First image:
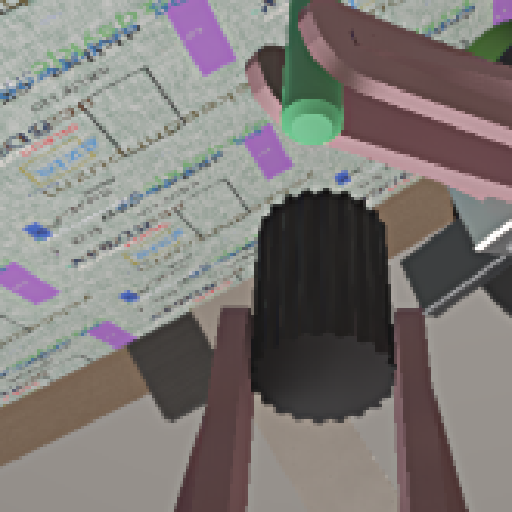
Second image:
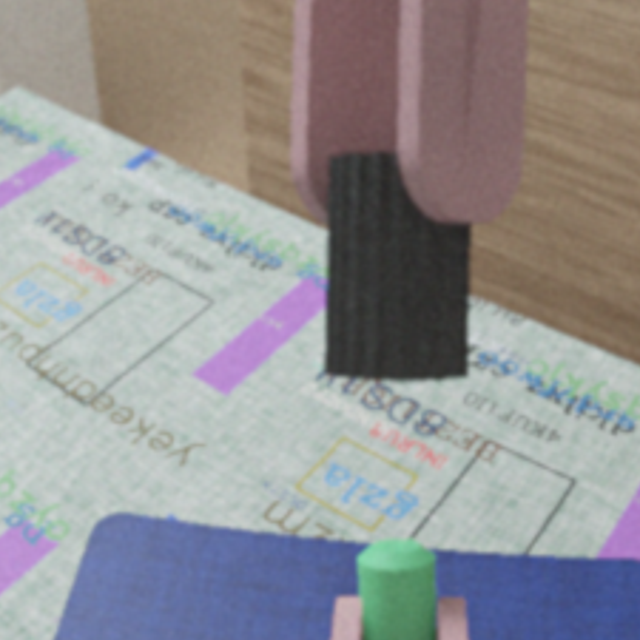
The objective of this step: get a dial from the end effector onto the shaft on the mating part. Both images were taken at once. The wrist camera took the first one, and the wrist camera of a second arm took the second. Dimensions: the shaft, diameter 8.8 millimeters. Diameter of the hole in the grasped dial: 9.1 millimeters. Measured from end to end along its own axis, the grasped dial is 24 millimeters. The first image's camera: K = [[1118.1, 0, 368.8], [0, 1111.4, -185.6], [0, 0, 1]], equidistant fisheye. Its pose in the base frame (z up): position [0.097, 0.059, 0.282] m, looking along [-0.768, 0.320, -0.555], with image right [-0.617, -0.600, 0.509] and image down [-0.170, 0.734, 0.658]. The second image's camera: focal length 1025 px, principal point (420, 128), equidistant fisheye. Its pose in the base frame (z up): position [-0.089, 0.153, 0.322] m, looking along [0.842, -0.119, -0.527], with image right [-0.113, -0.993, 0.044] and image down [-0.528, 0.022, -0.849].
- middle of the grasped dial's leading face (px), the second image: (395, 374)
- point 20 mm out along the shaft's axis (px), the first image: (308, 231)
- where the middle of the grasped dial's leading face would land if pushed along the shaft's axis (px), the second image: (402, 549)
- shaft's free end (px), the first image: (312, 129)
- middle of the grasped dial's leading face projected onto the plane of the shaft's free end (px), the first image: (323, 131)
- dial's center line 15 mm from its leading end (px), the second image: (398, 239)

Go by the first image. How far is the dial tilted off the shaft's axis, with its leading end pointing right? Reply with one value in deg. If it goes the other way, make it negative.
-1

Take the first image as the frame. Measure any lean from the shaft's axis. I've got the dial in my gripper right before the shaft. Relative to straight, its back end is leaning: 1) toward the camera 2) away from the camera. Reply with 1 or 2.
1

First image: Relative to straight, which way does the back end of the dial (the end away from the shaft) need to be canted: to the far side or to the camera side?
Far side
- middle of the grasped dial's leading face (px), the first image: (321, 235)
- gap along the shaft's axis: 20.4 mm
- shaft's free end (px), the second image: (396, 545)

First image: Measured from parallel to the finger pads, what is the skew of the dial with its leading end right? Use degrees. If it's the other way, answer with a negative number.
-1

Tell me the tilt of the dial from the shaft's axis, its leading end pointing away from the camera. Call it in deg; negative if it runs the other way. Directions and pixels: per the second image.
-1

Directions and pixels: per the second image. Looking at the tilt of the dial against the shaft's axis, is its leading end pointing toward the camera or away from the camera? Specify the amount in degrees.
toward, 1°

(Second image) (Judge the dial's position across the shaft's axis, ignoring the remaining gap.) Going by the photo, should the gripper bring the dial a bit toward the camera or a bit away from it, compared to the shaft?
A bit away from the camera, 1.5 mm.

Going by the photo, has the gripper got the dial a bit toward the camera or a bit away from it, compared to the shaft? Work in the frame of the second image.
A bit toward the camera, 1.5 mm.
